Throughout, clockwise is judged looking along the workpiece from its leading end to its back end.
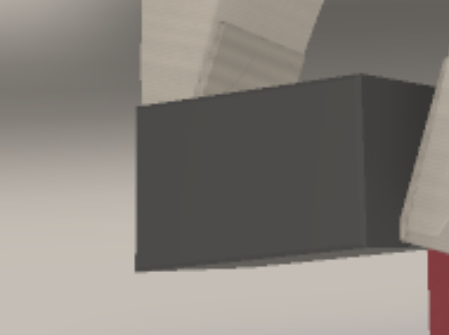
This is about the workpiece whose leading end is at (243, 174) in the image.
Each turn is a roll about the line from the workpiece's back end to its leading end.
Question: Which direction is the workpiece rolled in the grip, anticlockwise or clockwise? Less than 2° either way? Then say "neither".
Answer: Anticlockwise

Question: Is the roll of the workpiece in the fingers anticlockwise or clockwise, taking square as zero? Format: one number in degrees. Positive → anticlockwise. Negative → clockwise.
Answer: 16
